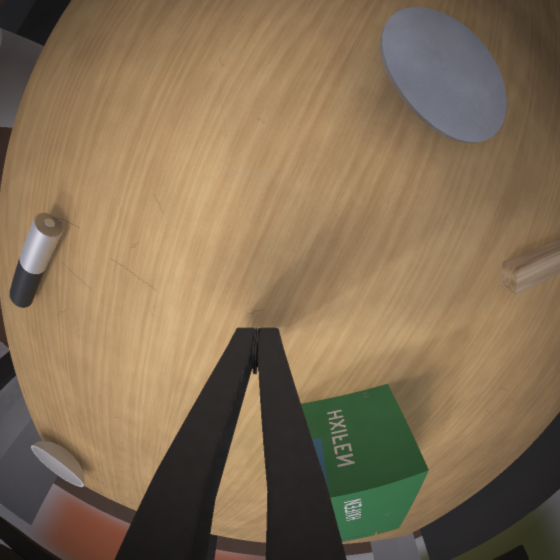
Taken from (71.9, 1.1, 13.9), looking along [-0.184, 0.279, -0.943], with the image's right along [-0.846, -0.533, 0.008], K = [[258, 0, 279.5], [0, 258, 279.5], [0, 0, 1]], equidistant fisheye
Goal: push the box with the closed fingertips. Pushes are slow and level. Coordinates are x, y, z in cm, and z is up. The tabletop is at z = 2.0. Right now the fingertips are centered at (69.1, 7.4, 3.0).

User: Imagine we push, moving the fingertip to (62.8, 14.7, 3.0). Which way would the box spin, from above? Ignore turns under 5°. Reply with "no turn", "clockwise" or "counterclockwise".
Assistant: counterclockwise
